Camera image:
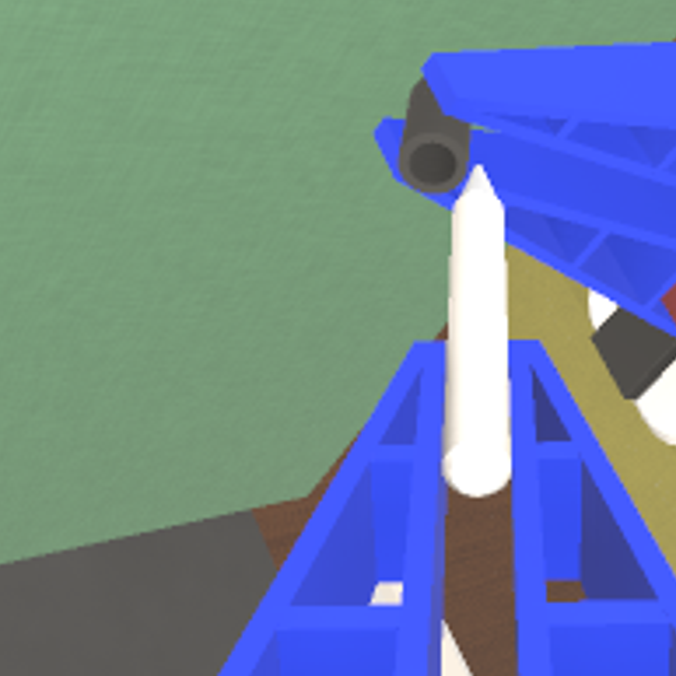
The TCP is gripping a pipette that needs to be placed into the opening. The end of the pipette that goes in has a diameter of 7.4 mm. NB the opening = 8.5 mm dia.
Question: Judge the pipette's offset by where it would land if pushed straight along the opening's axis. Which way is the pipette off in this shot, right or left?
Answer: It's off to the right.
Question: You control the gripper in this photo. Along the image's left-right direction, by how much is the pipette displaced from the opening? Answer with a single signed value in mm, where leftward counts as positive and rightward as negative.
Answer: -8.0 mm
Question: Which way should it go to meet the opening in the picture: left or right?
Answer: Left
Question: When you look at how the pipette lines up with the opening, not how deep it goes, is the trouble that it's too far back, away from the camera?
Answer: No
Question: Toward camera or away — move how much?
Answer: 1.3 mm away from the camera.
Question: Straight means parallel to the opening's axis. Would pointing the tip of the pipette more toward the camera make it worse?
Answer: No
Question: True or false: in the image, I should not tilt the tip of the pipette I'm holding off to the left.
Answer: True
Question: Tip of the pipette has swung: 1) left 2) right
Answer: 1
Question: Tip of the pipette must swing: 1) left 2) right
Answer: 2
